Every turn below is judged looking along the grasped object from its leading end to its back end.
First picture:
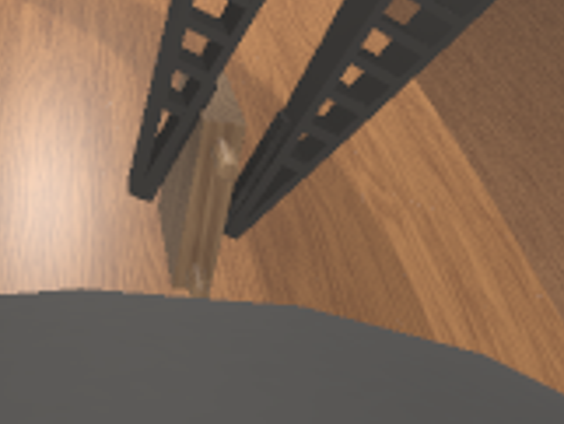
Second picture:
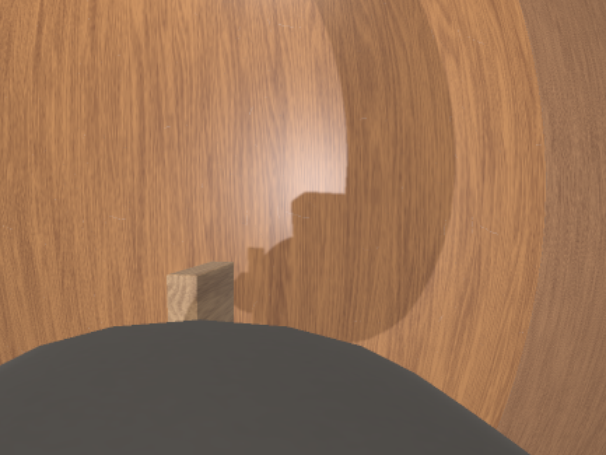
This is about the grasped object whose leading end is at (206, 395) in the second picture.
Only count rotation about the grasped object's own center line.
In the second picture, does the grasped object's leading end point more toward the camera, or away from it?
away
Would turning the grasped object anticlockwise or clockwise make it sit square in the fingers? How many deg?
clockwise, 19 degrees
